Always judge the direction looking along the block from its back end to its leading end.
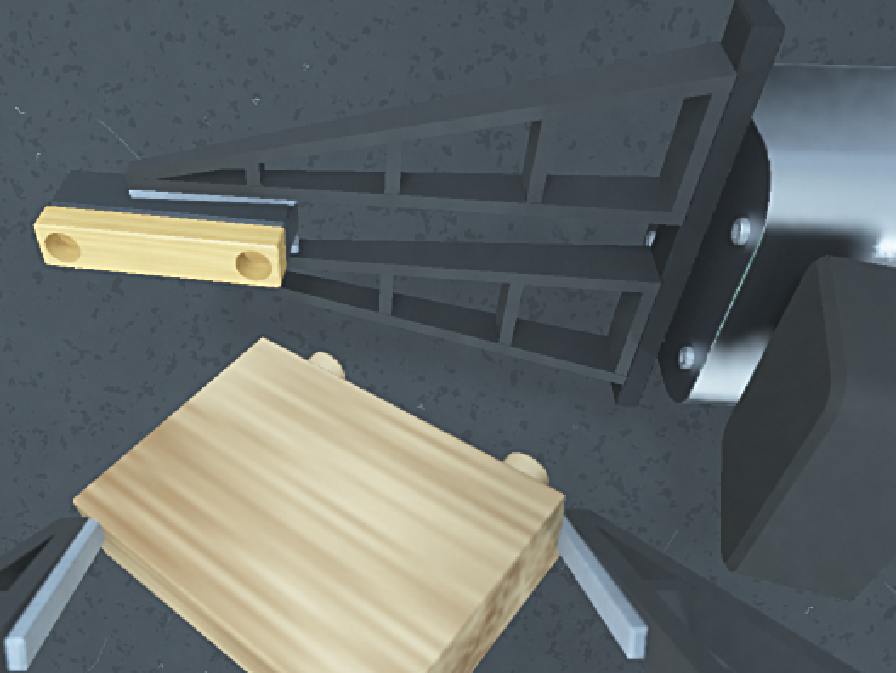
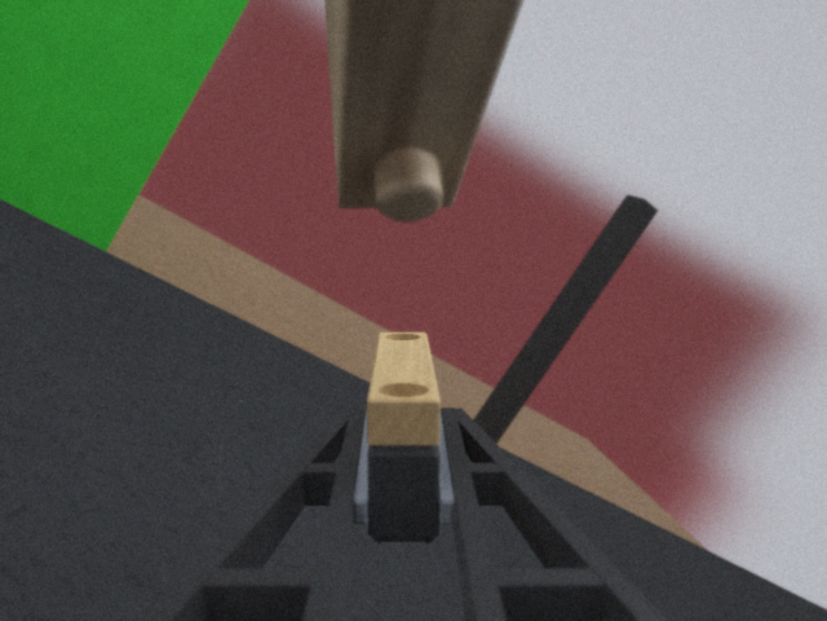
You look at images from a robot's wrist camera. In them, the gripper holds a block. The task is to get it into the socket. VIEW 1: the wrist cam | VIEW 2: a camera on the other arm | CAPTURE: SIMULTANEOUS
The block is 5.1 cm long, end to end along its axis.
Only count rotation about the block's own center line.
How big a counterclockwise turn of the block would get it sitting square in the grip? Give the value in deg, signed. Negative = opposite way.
-12
